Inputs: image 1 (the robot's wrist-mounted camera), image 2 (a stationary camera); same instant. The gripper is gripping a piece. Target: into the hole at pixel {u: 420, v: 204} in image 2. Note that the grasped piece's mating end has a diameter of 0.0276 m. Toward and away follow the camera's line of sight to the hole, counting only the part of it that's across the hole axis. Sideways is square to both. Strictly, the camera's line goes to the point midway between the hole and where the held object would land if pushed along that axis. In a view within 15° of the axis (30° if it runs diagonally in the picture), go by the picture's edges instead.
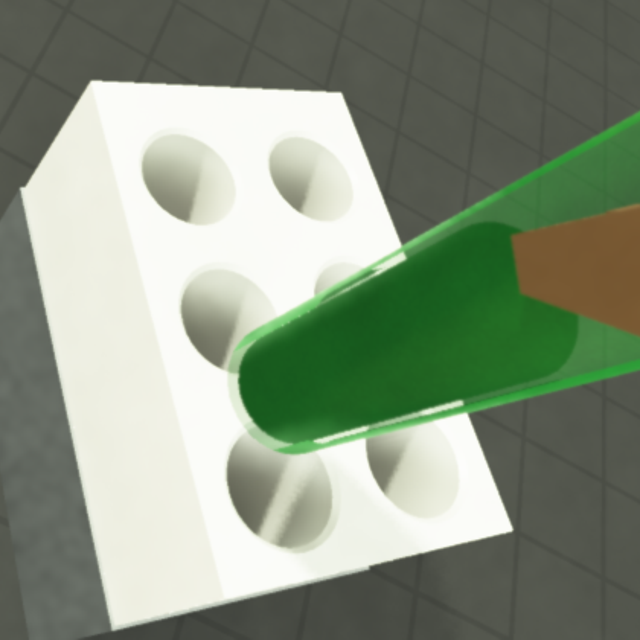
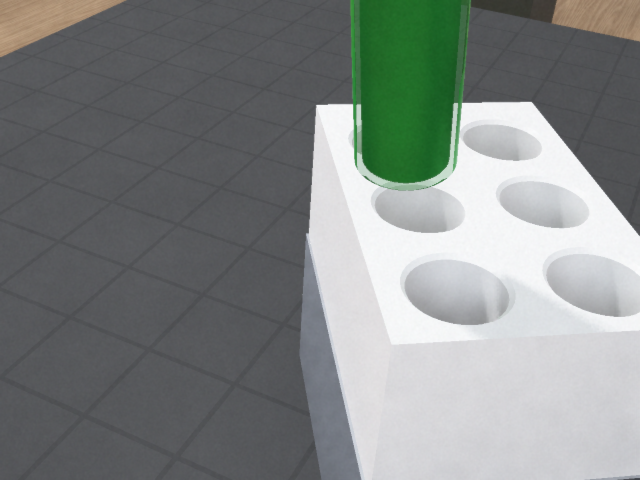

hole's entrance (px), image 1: [234, 318]
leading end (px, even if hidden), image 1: [285, 388]
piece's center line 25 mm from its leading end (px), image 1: [348, 363]
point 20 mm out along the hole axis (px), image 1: [275, 287]
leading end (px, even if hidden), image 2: [405, 161]
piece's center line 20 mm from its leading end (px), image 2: [407, 97]
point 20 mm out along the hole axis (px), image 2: [428, 150]
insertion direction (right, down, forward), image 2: [-0.06, 0.81, 0.58]
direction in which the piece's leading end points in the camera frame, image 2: [0.05, 0.73, 0.68]
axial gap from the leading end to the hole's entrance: 32.5 mm
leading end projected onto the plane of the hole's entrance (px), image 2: [392, 257]
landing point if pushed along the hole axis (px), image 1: [212, 430]
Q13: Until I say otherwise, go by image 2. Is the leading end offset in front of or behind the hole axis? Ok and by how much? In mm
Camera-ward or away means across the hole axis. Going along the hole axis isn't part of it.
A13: 31.3 mm in front
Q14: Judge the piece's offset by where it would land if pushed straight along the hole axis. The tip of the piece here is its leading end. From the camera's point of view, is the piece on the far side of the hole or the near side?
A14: The near side
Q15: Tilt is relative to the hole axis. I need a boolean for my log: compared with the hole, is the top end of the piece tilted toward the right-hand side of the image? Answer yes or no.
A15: no
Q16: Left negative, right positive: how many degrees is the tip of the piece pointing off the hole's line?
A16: 5°
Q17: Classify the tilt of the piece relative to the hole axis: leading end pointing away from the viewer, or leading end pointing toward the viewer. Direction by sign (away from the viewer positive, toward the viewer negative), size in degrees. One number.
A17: +8
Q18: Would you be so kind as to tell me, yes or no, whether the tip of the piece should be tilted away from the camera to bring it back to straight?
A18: No
